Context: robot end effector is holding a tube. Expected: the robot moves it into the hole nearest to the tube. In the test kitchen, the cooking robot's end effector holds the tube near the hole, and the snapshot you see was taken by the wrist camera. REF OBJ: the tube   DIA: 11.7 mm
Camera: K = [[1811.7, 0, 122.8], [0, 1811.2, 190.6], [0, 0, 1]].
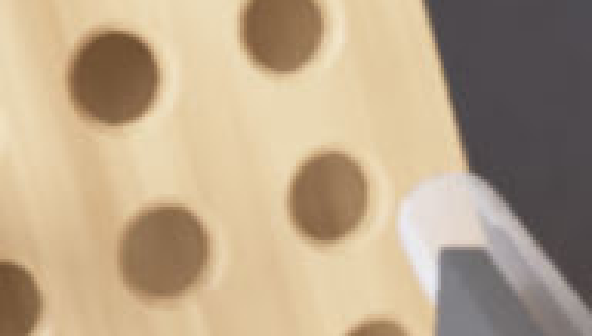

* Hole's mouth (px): (339, 198)
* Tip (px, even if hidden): (449, 221)
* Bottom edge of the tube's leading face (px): (438, 266)
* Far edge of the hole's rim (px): (382, 207)
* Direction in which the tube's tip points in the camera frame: [0.00, -0.25, 0.97]
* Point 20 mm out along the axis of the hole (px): (397, 209)
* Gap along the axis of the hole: 39.1 mm
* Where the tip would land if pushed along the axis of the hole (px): (327, 198)
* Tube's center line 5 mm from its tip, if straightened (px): (468, 225)
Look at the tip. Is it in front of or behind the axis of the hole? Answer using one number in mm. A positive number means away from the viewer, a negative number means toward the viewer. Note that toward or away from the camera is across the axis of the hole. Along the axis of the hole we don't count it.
-1.7
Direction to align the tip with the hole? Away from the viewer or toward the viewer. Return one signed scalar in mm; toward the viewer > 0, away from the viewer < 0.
-1.7
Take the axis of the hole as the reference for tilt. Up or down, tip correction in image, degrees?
Down 13°
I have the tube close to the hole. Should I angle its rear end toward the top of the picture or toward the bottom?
Top
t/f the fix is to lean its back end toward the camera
false
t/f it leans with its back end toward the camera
true
